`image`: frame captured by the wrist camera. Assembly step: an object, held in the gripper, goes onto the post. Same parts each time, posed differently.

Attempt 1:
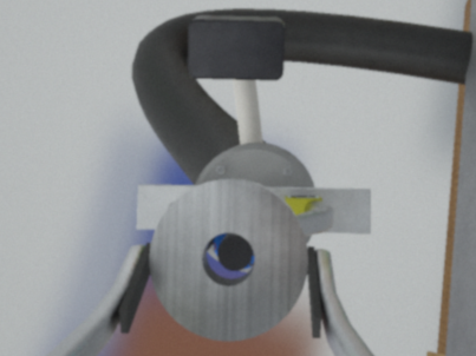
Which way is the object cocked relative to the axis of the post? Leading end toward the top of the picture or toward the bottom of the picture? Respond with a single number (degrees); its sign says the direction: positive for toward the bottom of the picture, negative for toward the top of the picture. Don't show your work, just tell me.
0

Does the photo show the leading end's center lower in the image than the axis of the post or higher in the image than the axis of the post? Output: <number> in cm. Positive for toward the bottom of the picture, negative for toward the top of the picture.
-0.15

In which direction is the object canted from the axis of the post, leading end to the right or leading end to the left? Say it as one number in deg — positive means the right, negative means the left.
0

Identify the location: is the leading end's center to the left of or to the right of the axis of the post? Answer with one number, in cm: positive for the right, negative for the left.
-0.02
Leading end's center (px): [231, 253]
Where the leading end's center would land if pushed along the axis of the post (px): [234, 247]

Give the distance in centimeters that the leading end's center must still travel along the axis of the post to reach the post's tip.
Unclear from nearly end-on: probably 0.20 to 2.00 cm. A look from the side would settle it.

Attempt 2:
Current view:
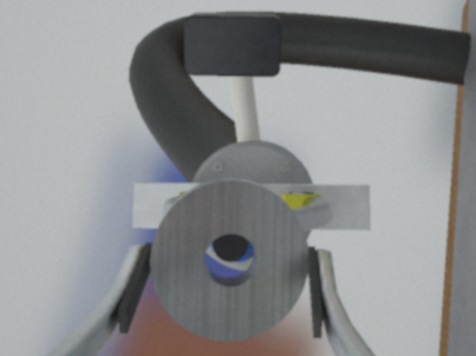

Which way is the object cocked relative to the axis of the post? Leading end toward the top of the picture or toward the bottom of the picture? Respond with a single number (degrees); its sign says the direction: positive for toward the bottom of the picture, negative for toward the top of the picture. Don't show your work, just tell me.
-3

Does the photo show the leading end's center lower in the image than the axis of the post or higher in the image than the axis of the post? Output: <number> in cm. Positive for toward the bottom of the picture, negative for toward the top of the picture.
0.15

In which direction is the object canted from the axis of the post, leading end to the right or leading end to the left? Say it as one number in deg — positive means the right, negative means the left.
-8

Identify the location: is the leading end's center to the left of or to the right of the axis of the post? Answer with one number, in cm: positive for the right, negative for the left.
0.01
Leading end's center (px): [229, 252]
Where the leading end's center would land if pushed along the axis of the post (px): [230, 249]

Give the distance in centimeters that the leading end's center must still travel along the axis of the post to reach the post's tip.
Unclear from nearly end-on: probably 0.00 to 1.50 cm. A look from the side would settle it.

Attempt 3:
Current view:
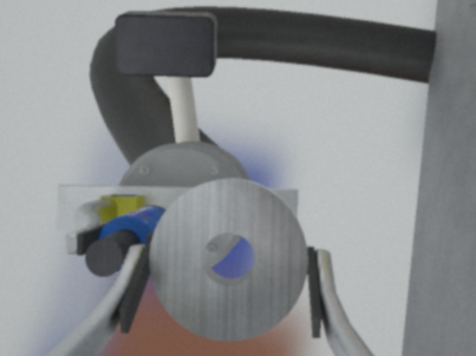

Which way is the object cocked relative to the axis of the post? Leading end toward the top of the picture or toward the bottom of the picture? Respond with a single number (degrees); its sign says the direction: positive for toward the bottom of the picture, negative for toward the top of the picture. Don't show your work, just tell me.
0

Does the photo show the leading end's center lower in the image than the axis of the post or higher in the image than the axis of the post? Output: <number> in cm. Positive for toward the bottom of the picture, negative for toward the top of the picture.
-0.13

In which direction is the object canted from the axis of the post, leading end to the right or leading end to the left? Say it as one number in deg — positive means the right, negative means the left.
1

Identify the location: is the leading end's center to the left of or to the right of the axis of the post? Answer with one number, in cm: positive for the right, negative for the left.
3.35
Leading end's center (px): [231, 253]
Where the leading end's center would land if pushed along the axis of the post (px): [231, 253]
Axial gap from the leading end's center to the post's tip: 0.05 cm

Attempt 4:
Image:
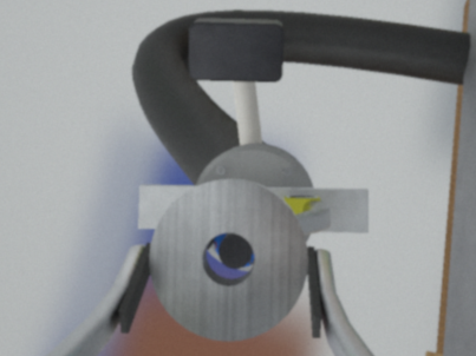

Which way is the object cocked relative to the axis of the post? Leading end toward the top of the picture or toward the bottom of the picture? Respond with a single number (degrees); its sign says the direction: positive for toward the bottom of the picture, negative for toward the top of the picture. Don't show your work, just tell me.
0

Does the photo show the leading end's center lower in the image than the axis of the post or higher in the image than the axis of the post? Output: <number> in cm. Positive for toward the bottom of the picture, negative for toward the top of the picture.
-0.19

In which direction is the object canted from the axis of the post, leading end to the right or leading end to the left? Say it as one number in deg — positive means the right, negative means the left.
0

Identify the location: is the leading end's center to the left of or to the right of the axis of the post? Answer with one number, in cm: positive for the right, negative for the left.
0.00
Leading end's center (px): [231, 253]
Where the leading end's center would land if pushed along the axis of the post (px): [235, 245]

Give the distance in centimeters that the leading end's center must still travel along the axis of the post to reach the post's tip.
Unclear from nearly end-on: probably 0.70 to 2.50 cm. A look from the side would settle it.
